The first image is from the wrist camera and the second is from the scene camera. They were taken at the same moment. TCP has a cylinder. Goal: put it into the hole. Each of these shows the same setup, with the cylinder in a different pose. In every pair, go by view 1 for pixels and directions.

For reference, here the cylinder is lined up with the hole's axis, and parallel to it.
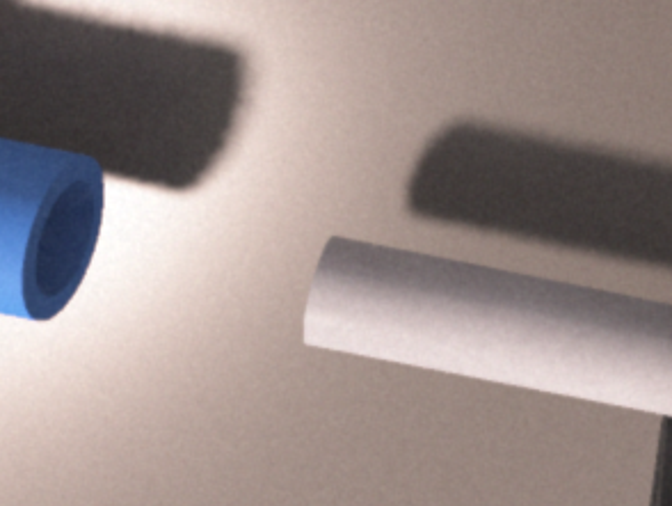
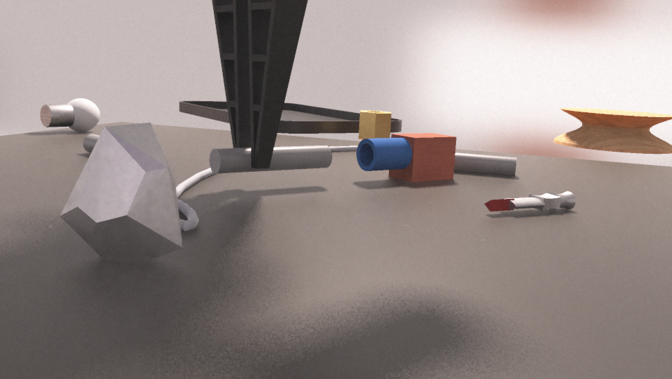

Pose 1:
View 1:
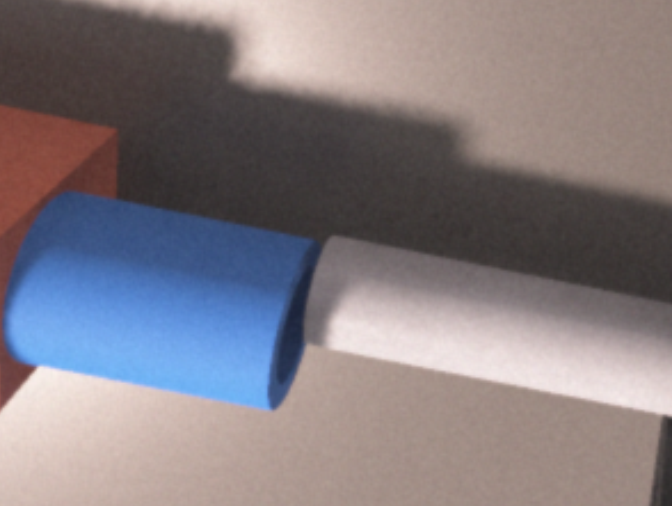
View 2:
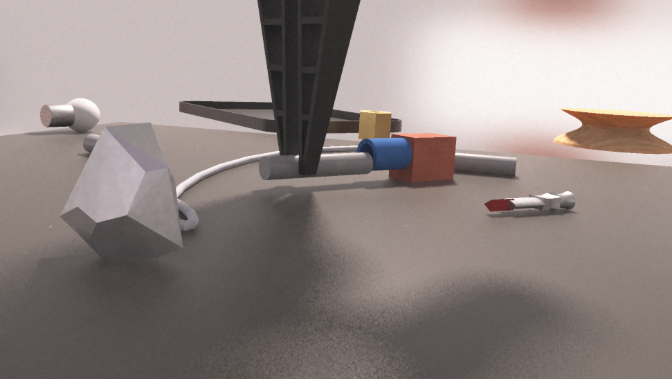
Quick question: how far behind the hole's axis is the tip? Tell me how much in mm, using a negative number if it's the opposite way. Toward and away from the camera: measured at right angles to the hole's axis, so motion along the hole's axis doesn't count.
2
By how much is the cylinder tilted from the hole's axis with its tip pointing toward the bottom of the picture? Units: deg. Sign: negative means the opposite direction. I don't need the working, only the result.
0
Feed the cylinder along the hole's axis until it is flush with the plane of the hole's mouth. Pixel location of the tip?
(310, 287)

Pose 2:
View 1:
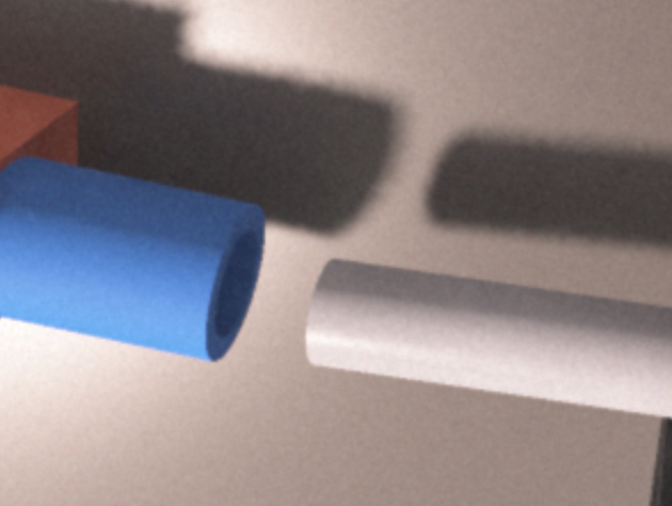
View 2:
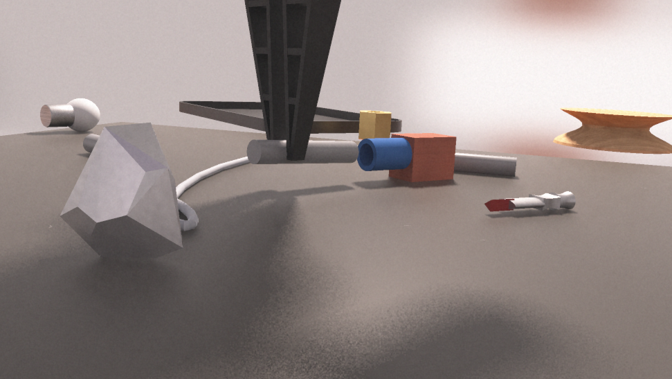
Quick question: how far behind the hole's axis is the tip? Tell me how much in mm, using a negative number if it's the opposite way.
-2
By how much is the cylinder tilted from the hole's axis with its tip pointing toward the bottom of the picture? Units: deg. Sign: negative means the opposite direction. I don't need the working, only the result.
3
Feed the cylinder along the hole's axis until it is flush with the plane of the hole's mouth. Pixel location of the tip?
(230, 291)
